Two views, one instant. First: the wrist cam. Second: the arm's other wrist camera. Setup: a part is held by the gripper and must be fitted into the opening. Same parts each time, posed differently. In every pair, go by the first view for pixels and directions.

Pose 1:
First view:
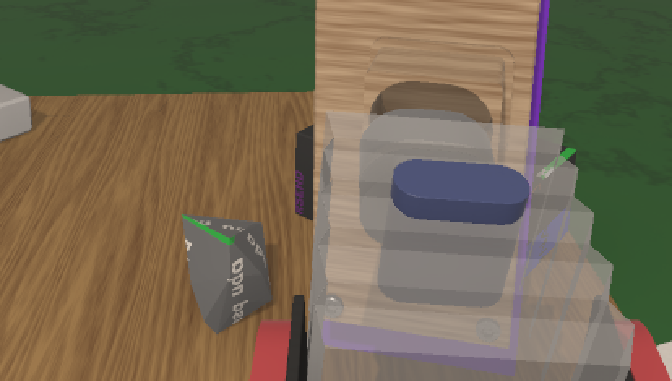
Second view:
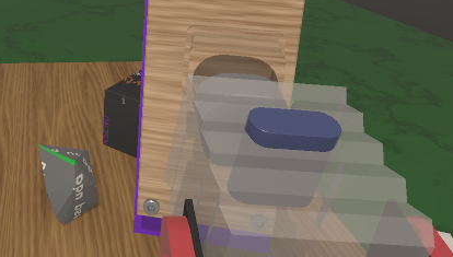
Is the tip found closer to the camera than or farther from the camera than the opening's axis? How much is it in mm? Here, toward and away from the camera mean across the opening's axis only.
0 mm
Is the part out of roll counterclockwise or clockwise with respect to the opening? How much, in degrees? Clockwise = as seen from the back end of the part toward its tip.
clockwise, 5 deg
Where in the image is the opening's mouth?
(430, 125)
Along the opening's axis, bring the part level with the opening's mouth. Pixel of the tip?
(430, 125)
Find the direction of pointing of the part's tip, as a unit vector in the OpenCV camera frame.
[0.00, -0.50, 0.87]
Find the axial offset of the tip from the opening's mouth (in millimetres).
10 mm

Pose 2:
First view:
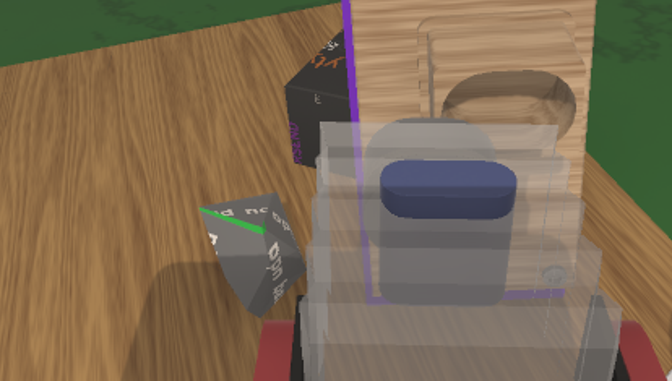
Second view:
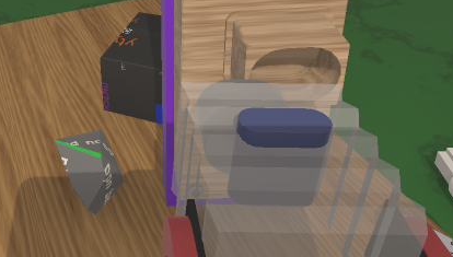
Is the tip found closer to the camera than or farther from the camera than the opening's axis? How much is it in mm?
farther, 6 mm
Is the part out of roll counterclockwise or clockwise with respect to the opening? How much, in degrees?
clockwise, 4 deg
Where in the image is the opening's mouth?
(508, 113)
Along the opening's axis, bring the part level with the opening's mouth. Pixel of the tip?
(429, 153)
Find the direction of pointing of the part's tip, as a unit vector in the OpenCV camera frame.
[0.02, -0.45, 0.89]
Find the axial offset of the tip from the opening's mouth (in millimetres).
0 mm

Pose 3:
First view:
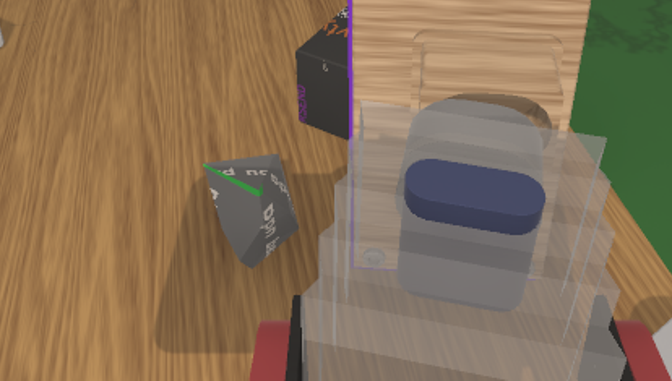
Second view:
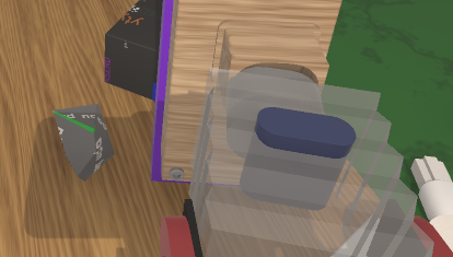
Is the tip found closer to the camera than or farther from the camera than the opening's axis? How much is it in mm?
closer, 6 mm
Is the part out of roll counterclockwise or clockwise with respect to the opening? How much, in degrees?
clockwise, 2 deg
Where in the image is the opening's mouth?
(487, 130)
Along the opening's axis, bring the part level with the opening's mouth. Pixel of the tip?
(473, 109)
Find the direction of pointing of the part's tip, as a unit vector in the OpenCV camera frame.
[0.20, -0.54, 0.82]
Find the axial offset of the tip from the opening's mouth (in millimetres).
9 mm
